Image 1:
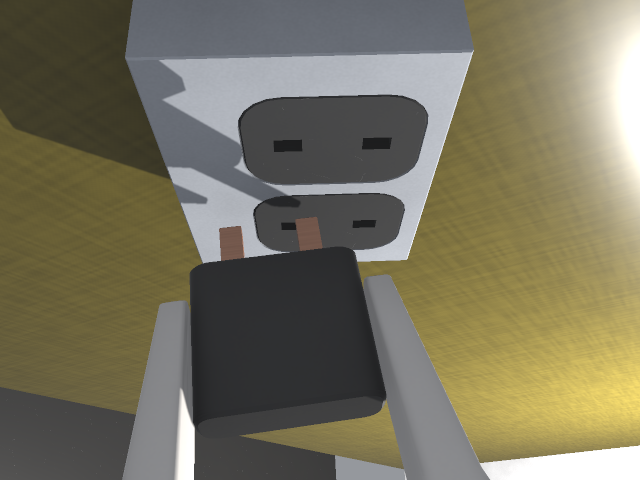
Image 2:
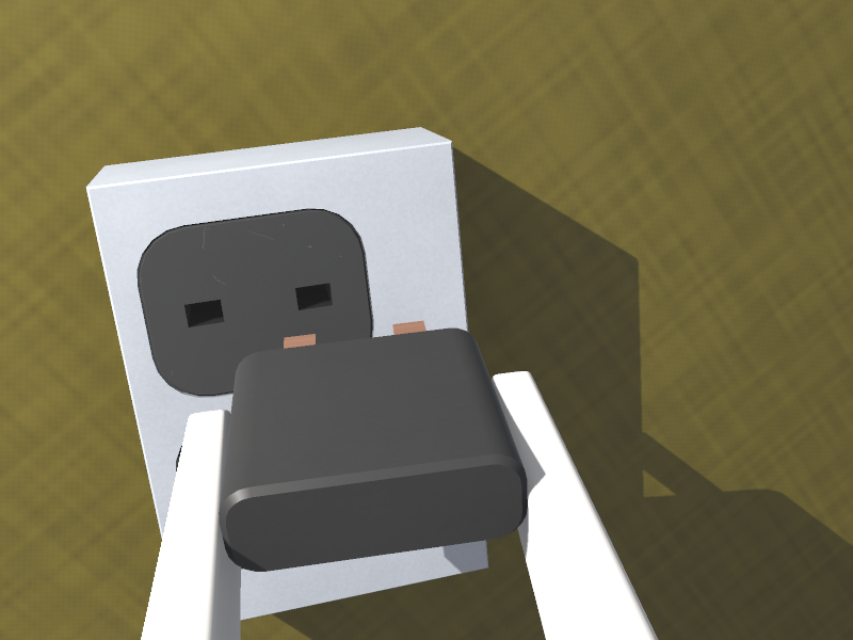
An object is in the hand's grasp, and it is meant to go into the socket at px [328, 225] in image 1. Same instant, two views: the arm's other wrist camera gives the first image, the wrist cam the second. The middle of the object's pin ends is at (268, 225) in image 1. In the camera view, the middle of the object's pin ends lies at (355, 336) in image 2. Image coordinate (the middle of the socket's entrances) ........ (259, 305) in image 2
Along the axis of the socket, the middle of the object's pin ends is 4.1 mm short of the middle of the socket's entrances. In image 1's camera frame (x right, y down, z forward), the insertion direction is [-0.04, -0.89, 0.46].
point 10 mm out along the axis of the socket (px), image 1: (330, 254)
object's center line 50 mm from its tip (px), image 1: (288, 386)
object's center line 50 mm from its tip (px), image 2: (373, 486)
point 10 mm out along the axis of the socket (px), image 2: (262, 319)
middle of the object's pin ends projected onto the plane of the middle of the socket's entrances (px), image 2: (352, 330)
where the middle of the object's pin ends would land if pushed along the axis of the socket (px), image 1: (268, 213)

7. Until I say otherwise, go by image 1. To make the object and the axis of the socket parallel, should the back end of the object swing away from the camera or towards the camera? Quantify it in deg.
away, 9°

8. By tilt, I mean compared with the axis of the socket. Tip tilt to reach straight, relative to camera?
9° toward the camera.

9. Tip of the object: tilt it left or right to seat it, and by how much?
Right by 6°

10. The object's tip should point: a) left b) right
b

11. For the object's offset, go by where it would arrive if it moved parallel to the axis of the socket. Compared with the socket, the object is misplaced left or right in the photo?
Left

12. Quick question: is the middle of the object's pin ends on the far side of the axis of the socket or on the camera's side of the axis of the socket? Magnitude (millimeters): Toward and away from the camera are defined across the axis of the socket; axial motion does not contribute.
camera's side, 8 mm

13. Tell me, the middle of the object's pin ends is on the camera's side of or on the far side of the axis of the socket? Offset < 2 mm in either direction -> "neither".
camera's side
